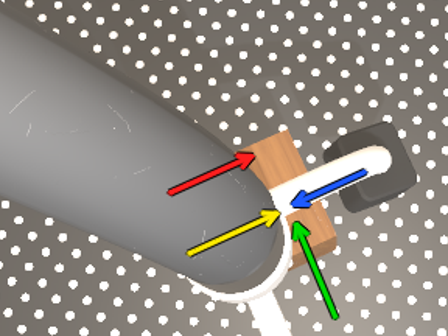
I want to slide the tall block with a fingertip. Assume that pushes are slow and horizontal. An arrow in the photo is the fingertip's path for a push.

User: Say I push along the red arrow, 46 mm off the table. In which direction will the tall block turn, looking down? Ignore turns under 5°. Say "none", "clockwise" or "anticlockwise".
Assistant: clockwise

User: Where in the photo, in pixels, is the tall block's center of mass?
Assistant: (286, 203)

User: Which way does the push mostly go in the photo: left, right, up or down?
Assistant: right

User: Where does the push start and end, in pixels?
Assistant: From (170, 192) to (251, 156)
